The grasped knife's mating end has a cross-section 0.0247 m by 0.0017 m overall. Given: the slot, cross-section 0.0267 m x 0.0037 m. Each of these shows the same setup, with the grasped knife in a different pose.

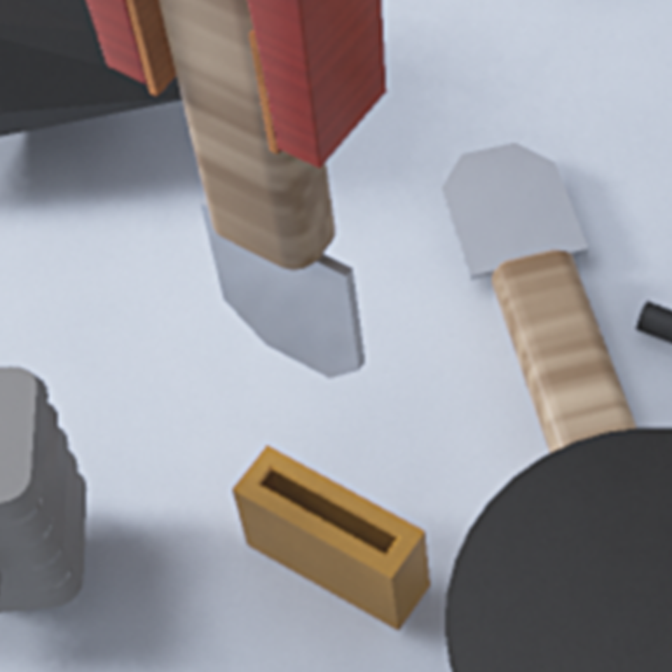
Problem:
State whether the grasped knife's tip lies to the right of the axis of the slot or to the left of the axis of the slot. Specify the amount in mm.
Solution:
0.0 mm
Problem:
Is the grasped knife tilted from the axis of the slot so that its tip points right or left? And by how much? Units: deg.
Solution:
0°
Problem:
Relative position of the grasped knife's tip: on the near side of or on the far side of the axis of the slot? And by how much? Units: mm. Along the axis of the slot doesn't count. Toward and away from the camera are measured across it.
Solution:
0.0 mm
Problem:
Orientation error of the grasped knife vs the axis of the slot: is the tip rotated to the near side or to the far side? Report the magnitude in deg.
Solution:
0°
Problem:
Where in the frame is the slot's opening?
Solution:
(327, 509)
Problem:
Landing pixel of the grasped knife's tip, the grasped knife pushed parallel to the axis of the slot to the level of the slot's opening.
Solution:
(327, 509)

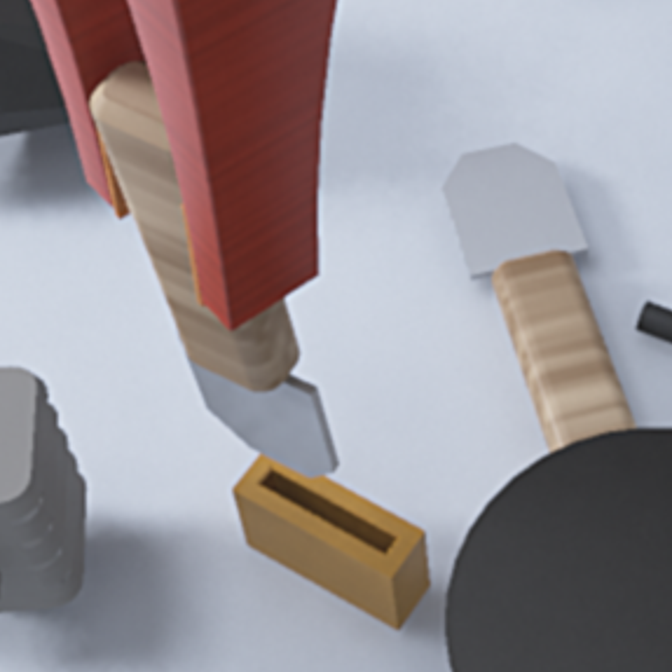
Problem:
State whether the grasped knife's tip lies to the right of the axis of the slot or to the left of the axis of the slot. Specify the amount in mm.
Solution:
left, 6.0 mm
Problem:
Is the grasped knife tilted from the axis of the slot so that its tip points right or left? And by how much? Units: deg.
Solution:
right, 3°
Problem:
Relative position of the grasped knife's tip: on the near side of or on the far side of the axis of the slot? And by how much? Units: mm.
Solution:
near side, 1.7 mm
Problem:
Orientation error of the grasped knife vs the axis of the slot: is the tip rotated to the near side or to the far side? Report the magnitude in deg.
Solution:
0°
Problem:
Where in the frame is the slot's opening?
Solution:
(327, 509)
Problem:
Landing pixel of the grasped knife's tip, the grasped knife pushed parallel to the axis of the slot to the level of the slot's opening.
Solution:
(295, 525)
